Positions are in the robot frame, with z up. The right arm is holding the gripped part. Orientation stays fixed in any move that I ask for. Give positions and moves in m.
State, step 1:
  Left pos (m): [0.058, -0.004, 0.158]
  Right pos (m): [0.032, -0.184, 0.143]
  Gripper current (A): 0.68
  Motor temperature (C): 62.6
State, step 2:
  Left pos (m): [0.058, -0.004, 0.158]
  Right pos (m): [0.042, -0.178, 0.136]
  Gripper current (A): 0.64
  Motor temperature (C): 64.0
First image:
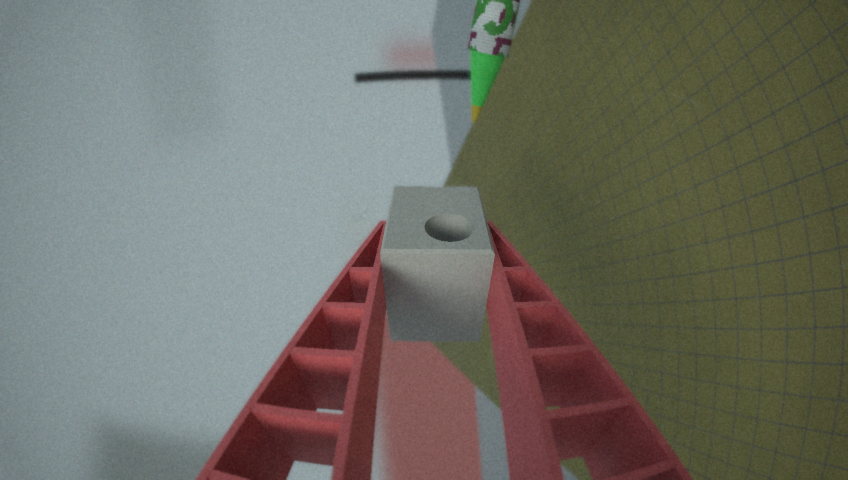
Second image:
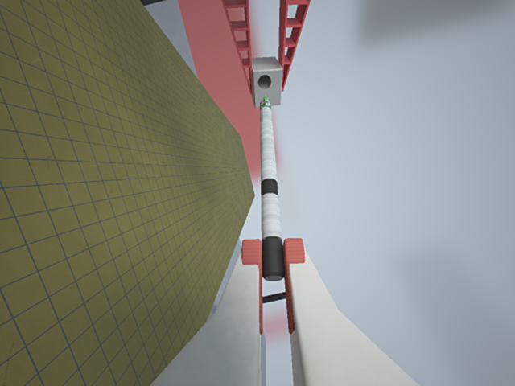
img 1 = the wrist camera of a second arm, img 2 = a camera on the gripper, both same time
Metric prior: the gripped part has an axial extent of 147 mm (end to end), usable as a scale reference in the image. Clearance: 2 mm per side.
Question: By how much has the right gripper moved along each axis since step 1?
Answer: [0.010, 0.006, -0.007]
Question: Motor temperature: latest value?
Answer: 64.0 C
